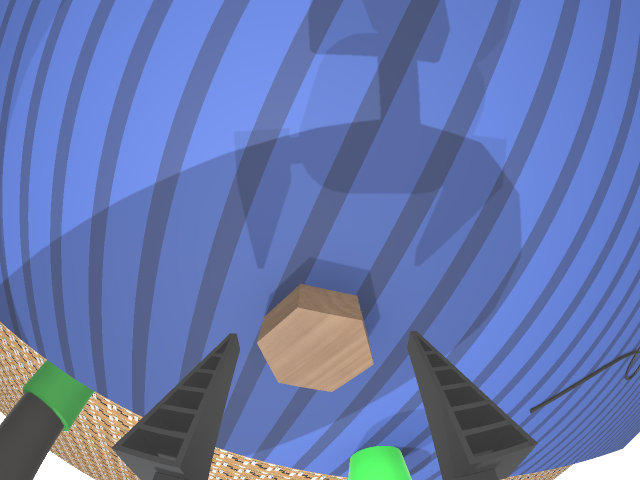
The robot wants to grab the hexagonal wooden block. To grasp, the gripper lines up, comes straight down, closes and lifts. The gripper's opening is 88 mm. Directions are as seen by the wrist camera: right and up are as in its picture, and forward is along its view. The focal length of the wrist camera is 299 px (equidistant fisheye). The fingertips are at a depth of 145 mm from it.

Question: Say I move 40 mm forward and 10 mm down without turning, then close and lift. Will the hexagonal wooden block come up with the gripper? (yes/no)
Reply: yes
